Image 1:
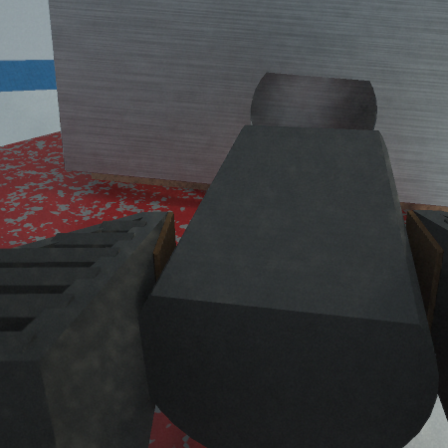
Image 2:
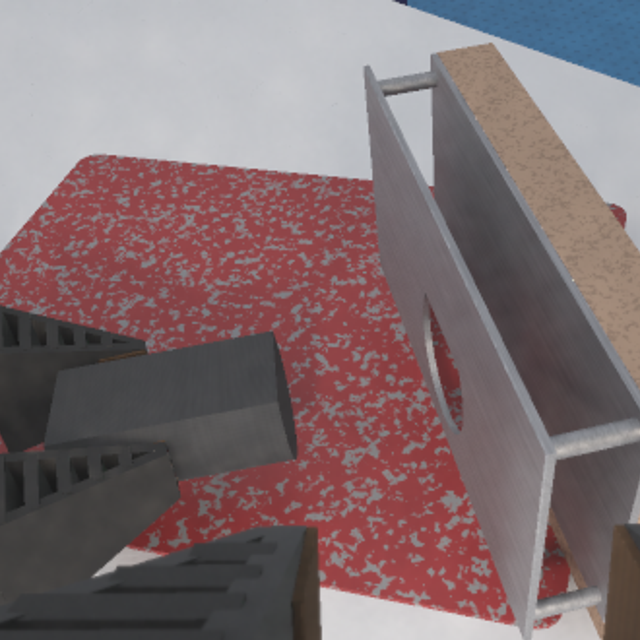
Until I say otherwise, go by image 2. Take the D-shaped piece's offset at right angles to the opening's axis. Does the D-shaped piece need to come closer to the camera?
Yes.

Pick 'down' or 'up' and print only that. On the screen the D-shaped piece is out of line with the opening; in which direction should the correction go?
down

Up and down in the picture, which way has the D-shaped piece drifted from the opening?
Up

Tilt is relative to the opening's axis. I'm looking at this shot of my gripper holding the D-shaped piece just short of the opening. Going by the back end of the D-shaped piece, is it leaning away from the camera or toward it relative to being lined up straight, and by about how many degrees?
Away from the camera, 6°

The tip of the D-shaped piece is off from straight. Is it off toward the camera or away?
toward
